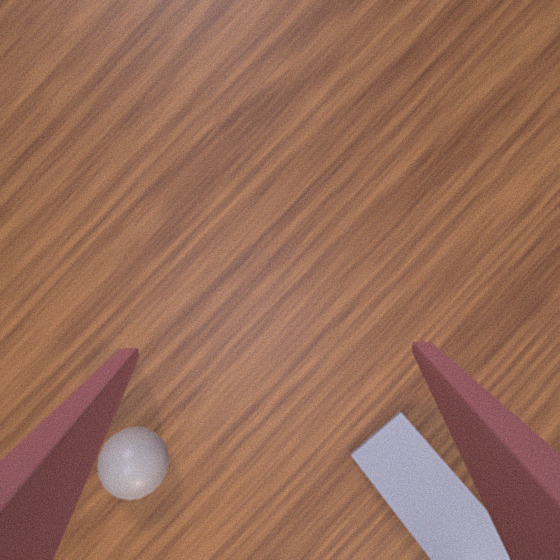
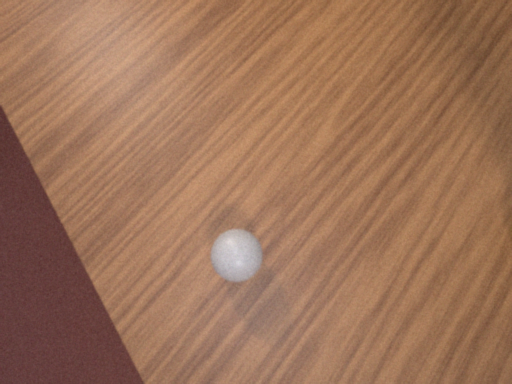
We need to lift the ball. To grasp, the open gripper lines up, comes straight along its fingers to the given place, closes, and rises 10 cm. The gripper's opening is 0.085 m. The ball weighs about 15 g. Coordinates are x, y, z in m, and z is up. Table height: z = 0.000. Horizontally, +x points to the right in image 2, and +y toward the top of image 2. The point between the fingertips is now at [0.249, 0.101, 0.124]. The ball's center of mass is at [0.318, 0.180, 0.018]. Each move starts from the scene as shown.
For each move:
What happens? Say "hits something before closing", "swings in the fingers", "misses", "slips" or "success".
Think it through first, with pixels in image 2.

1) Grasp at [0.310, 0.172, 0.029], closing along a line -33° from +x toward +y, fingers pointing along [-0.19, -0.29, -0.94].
Open fingertips: [173, 229] and [278, 301]
Their height above the table: 0.029 m
Way in: clear.
The fingers overlap it by 0.007 m from their tips.
They meet a corner or a slope.
That's too steep for friction to hold.
Answer: slips

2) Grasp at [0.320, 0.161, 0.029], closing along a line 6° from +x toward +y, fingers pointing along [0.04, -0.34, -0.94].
Open fingertips: [172, 289] and [304, 274]
Their height above the table: 0.029 m
Way in: clear.
Between the pads: nothing. They close 0.003 m to the side of it.
Answer: misses
